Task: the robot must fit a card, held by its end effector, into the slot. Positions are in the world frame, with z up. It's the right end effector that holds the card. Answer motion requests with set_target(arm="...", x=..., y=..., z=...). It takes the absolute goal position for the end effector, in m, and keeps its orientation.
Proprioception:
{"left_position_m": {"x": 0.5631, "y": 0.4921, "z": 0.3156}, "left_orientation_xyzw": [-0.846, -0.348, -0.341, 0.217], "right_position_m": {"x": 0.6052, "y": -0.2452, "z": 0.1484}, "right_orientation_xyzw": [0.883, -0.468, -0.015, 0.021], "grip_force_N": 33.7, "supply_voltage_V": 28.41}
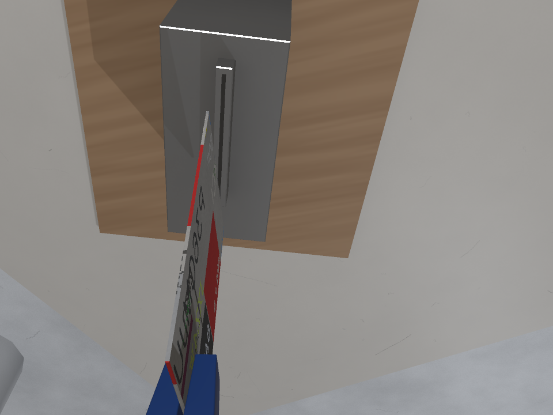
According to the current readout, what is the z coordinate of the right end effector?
0.1484 m

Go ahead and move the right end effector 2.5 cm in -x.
set_target(arm="right", x=0.5802, y=-0.2452, z=0.1484)
